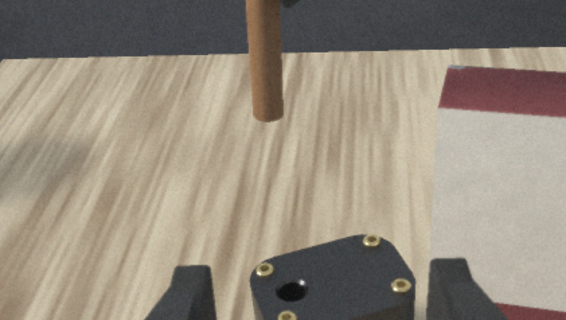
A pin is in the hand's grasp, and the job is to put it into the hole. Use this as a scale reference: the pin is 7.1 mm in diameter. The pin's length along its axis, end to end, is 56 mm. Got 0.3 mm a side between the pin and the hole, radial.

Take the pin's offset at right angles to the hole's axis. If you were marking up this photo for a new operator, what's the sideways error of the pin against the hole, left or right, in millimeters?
Left, 1.4 mm
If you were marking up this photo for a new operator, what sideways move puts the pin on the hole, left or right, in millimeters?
Right, 1.4 mm
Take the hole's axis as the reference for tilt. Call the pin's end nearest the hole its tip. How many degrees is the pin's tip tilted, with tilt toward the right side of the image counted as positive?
-2.7°
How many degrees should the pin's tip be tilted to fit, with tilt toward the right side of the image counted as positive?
2.7°
